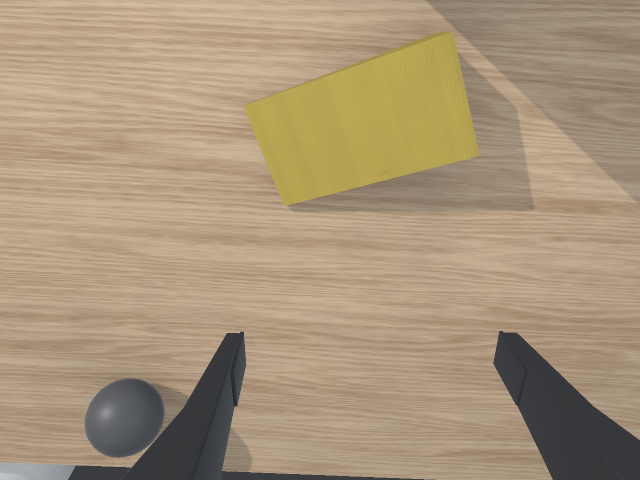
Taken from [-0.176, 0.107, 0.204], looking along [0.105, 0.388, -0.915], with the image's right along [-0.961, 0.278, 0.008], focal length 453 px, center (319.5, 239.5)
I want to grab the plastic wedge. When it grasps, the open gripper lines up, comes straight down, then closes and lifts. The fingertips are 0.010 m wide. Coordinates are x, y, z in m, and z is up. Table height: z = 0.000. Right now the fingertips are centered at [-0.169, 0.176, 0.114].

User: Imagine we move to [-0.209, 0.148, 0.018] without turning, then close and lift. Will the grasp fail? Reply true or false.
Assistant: true

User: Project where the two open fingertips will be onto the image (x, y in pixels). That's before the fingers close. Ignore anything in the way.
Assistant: [348, 124] and [498, 124]

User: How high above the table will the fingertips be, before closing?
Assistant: 0.018 m
